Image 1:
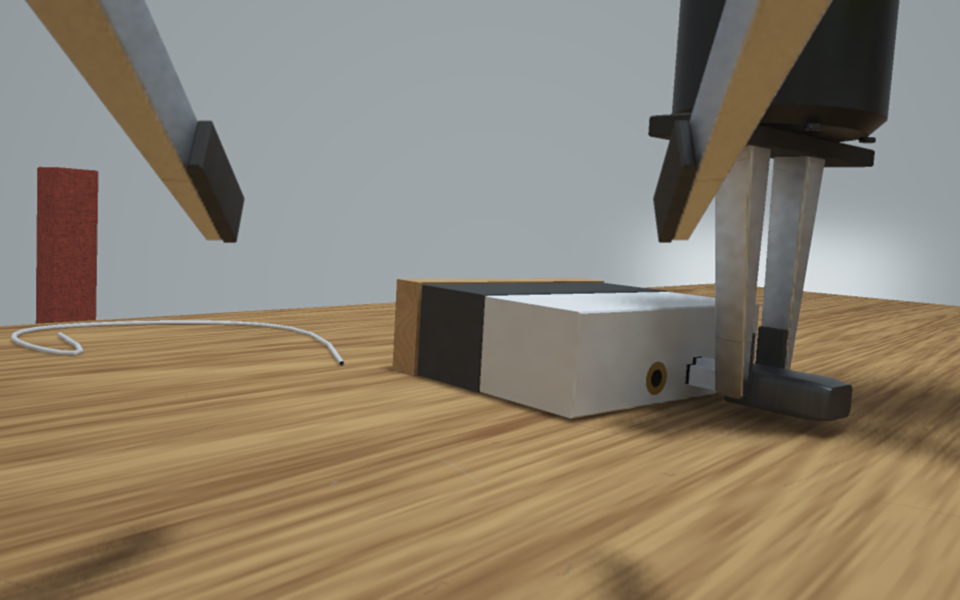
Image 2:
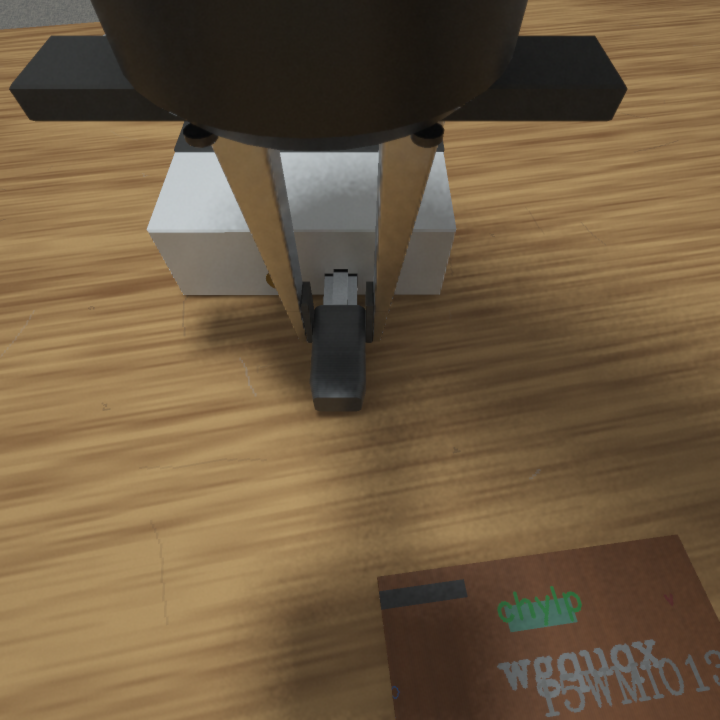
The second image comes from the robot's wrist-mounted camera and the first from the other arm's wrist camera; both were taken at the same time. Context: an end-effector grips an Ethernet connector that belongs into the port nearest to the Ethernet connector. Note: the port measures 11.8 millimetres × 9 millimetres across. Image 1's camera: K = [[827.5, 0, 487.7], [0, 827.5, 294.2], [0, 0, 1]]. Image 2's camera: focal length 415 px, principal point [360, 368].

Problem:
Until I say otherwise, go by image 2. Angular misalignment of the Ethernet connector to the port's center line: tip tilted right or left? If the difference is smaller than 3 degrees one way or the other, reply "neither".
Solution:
neither
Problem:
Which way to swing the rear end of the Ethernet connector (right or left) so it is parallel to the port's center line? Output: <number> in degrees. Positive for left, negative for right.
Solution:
0
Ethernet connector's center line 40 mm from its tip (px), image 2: [338, 377]
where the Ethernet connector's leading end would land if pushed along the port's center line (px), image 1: [696, 372]
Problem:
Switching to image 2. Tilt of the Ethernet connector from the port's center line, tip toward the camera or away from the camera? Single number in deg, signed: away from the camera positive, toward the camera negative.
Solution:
0
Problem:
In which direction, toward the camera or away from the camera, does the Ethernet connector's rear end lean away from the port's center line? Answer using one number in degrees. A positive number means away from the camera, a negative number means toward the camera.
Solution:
0
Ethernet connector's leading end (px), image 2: [341, 282]
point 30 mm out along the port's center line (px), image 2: [339, 348]
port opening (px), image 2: [341, 280]
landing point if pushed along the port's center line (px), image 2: [341, 280]
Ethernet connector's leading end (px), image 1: [699, 373]
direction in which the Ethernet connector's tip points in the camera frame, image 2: [0.00, -0.86, 0.50]
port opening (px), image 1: [696, 372]
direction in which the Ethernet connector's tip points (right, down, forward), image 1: [-0.66, -0.10, 0.74]
